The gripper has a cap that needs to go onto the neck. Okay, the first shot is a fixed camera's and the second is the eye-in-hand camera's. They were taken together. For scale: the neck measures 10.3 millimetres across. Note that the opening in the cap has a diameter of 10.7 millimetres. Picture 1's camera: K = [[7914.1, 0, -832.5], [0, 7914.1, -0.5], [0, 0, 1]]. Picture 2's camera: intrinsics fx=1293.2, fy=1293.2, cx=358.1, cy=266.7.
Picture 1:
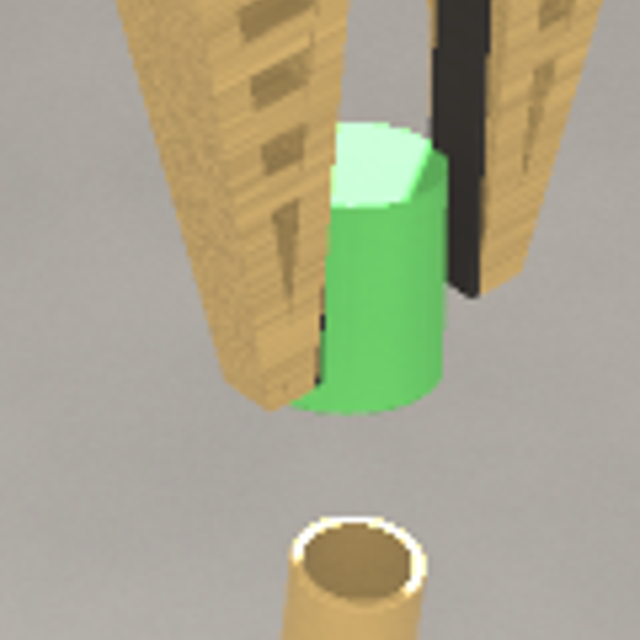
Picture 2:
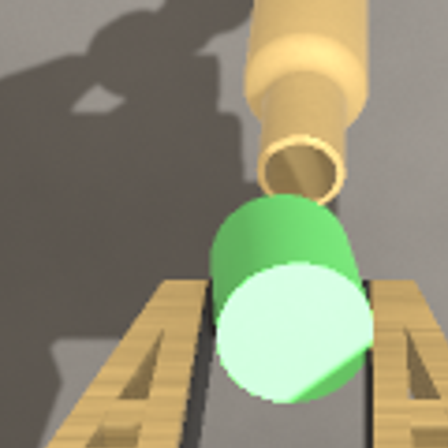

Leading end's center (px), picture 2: [280, 258]
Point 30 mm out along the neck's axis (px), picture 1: [393, 264]
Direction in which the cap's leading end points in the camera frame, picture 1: [0.05, 0.91, 0.41]
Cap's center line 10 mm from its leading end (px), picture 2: [289, 300]
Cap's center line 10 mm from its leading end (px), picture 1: [345, 250]
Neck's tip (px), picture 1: [358, 561]
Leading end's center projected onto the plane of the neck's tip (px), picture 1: [322, 551]
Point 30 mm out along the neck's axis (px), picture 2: [290, 351]
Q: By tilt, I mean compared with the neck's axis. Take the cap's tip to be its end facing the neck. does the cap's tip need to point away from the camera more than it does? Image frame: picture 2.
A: no
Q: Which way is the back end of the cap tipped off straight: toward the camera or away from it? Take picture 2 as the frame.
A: The back end is tipped toward the camera.
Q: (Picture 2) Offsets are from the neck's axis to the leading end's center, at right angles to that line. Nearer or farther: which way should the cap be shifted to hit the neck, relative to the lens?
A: Farther
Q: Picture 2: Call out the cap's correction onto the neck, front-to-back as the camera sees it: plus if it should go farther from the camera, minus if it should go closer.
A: +2.3 mm
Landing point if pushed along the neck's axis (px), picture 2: [288, 157]
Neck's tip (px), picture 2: [300, 174]
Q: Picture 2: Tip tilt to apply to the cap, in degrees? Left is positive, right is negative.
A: -7°
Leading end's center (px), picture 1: [343, 371]
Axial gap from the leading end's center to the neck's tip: 18.4 mm
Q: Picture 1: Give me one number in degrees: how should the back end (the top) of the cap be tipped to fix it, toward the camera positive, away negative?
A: +15°
